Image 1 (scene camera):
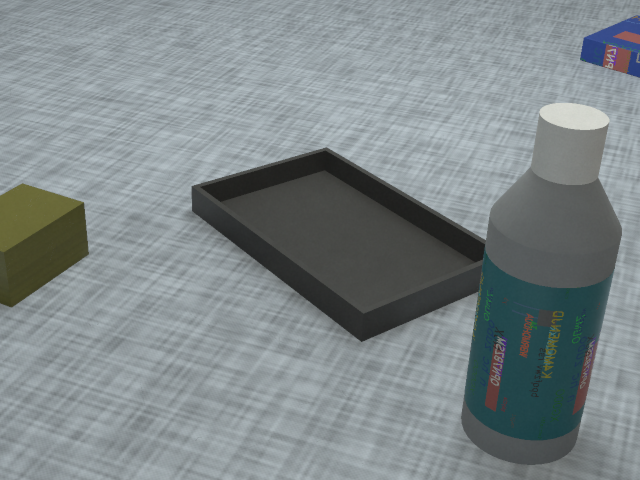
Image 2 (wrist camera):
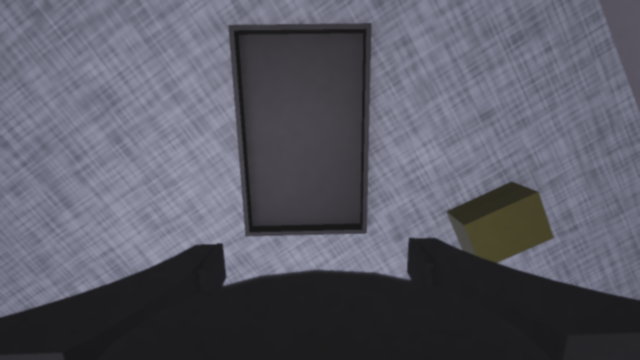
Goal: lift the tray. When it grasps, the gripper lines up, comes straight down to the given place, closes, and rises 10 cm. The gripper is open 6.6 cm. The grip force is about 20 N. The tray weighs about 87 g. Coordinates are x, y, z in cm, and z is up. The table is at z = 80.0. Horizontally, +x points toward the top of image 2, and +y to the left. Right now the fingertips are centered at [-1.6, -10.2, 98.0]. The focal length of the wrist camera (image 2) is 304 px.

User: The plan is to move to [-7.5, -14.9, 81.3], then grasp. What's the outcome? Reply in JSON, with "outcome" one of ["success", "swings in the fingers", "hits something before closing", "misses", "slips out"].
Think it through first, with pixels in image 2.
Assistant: Open fingertips: [329, 229] and [399, 227]
Their height above the table: 1.3 cm
Way in: a finger hits the tray at [329, 234].
Answer: {"outcome": "hits something before closing"}
